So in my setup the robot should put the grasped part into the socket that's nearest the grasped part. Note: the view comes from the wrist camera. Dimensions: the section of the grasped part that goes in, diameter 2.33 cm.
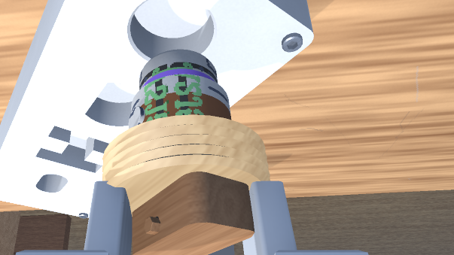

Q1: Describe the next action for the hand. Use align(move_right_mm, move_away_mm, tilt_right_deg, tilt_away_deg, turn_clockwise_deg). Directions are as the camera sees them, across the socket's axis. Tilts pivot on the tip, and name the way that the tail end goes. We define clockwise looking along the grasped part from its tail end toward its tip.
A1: align(-1.7, -9.2, -3, 0, 0)
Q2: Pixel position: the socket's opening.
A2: (172, 34)
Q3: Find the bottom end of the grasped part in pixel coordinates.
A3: (177, 77)
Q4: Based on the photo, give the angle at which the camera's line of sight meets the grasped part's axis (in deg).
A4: 48
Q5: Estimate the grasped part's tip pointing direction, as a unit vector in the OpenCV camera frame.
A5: [-0.05, -0.92, 0.39]
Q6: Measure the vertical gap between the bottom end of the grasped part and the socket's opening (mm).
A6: 7.6
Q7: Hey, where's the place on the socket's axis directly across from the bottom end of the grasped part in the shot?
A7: (172, 54)
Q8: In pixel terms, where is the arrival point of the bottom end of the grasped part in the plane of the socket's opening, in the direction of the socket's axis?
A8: (177, 58)
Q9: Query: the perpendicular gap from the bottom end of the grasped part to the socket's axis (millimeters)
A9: 9.3
